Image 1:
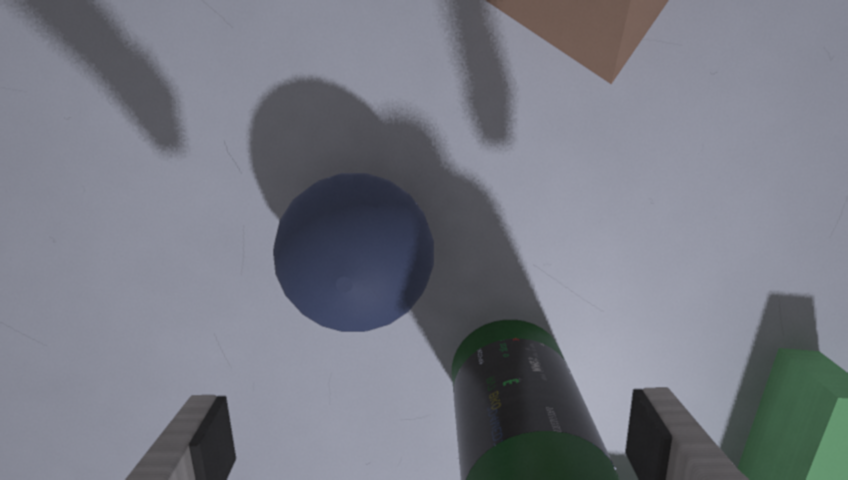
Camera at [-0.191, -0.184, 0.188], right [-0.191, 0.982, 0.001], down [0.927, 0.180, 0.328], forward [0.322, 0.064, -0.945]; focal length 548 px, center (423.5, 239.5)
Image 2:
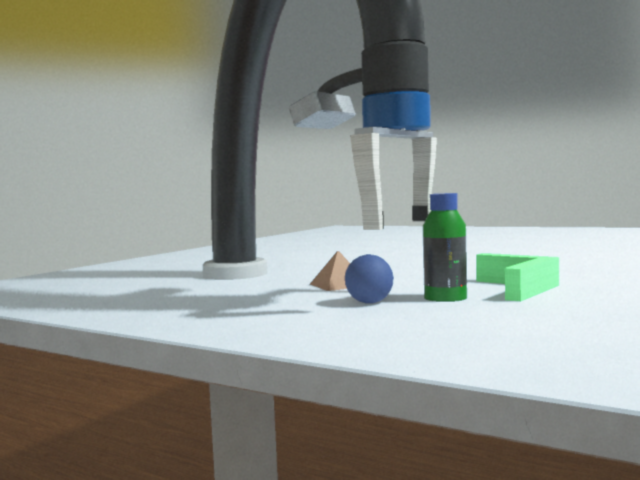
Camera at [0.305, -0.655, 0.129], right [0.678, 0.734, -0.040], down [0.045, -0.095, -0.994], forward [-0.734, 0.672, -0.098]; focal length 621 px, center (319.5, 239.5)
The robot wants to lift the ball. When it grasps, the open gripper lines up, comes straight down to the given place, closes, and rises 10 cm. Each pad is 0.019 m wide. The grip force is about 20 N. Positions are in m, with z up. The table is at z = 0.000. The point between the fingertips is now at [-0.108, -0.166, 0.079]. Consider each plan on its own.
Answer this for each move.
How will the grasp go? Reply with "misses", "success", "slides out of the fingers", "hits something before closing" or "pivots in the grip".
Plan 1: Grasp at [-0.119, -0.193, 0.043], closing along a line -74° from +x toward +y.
slides out of the fingers
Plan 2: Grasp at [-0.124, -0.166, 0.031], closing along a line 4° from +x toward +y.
slides out of the fingers
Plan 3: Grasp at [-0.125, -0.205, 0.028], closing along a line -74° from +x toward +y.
success
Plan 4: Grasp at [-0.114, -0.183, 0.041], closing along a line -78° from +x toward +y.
slides out of the fingers
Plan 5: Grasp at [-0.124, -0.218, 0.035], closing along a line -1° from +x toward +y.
slides out of the fingers
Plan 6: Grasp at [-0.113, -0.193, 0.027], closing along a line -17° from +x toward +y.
success
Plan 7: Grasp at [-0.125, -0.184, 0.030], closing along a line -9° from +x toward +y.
success
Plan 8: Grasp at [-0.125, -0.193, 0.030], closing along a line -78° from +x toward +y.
success
